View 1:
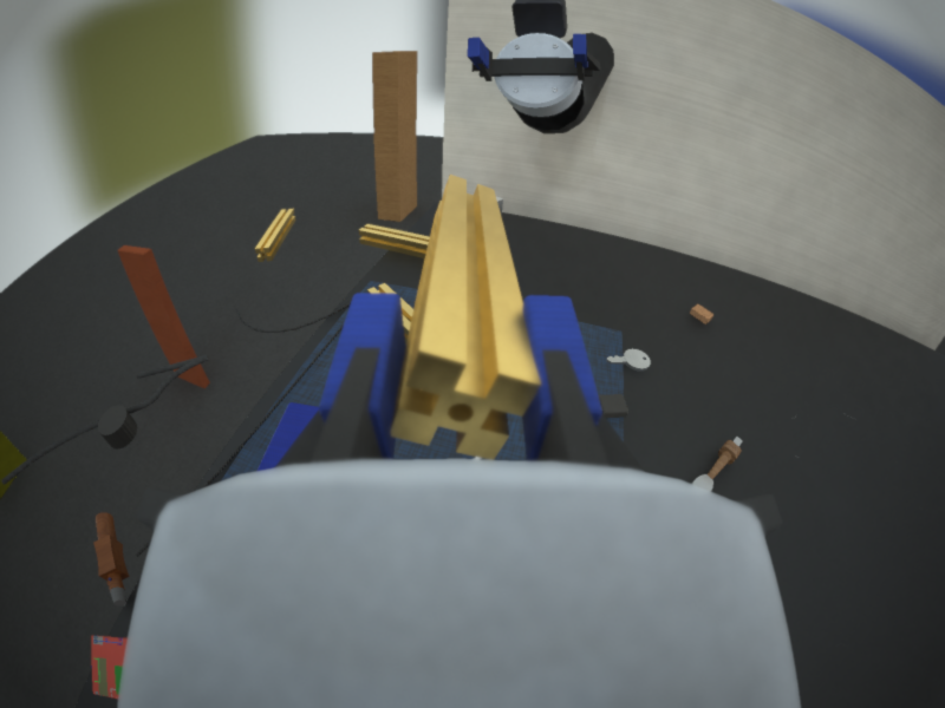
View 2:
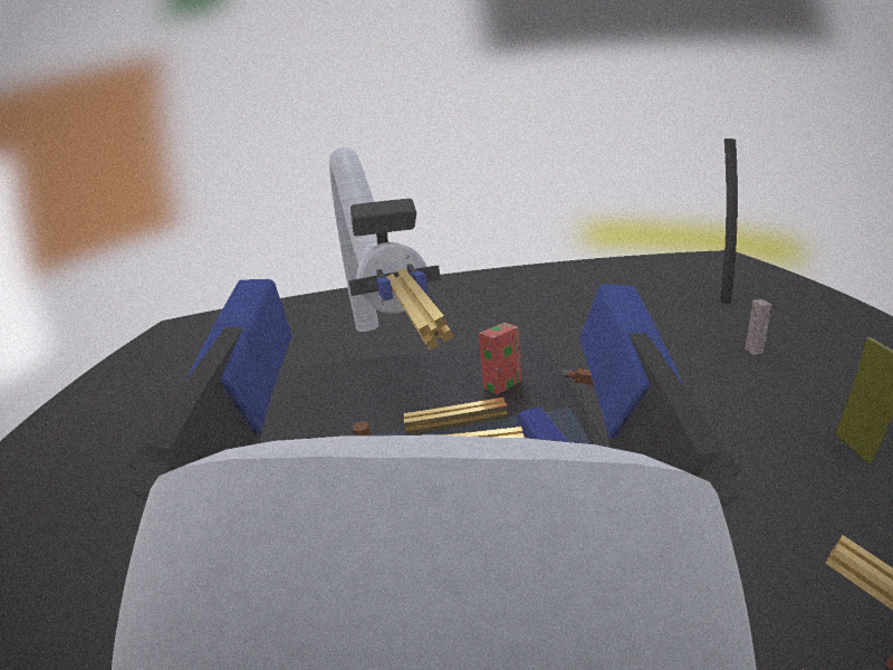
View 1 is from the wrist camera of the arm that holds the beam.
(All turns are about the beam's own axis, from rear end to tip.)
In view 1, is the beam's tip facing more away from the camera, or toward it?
away

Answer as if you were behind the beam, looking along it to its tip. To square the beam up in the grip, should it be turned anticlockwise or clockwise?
anticlockwise

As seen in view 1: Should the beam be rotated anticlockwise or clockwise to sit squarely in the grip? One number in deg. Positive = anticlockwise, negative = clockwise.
19
